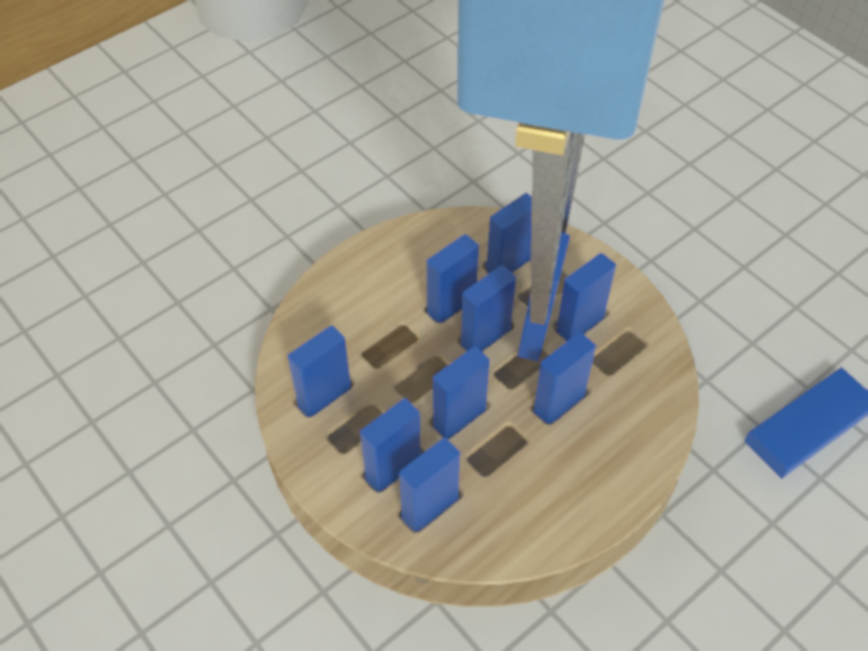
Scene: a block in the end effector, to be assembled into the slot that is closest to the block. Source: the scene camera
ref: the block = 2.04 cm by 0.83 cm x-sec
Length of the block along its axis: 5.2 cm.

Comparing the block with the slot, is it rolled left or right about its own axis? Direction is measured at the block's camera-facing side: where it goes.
right

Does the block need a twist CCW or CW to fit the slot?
It needs a 34° twist CW.

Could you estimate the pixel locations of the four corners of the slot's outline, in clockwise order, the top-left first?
(491, 372), (533, 340), (552, 356), (510, 389)

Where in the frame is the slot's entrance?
(522, 364)

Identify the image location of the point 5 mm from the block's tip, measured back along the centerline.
(535, 329)

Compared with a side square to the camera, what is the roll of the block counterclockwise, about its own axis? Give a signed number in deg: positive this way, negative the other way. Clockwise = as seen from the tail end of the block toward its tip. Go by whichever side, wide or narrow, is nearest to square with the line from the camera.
-1

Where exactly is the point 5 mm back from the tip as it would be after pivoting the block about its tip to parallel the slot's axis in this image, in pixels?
(534, 328)

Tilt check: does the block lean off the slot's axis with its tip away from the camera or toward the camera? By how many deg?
away, 3 deg

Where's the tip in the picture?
(533, 336)

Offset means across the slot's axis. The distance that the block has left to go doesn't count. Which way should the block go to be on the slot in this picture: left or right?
left

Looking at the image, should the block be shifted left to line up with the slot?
Yes

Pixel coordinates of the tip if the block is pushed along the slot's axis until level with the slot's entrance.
(530, 358)

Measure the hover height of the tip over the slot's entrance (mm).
14.6 mm

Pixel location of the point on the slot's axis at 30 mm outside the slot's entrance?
(528, 319)

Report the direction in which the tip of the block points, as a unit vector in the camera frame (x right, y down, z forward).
[-0.04, 0.54, 0.84]

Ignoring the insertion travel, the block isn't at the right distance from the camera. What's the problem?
It's too far from the camera.

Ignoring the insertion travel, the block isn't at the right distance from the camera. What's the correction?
Bring it closer to the camera.

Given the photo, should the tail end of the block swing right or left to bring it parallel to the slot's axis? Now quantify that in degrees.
left, 3 deg

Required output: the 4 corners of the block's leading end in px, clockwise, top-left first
(528, 312), (549, 317), (538, 361), (516, 356)
